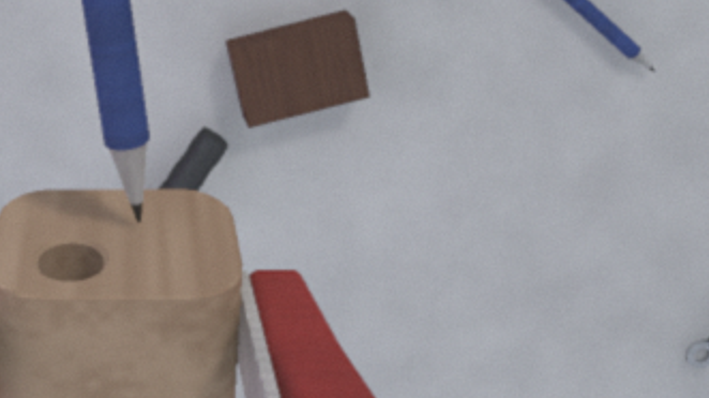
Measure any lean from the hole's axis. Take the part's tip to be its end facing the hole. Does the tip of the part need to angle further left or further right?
Further left
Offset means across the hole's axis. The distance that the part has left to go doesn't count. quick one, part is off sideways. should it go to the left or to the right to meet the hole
to the left
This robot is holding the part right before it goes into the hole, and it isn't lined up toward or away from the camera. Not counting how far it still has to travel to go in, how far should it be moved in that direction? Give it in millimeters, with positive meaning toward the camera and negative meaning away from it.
+8 mm
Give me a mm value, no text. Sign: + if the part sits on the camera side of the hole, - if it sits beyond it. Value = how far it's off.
-8
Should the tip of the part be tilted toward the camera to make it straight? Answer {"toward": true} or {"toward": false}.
{"toward": false}
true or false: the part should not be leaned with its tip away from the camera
false
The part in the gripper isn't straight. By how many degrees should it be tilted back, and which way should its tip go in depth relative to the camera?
4°, tip away from the camera
